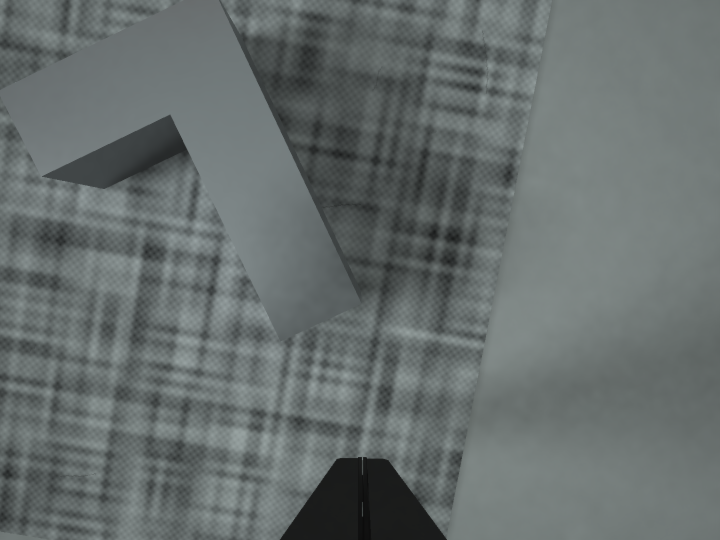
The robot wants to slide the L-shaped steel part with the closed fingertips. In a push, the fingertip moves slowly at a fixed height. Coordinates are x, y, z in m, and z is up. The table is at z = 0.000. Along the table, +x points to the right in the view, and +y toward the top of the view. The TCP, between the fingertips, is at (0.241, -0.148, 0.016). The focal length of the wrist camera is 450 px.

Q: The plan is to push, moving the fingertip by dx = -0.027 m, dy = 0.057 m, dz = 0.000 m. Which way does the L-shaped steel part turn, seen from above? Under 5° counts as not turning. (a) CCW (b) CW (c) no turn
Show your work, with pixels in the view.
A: The push goes from (362, 465) to (253, 243).
In the view, it goes mostly up.
The center of mass is at (217, 159). Projected to the push's height, it's at (213, 157).
The push's line passes through the center of mass.
Pushing up, through the center of mass, slides it with almost no turn.
Answer: c
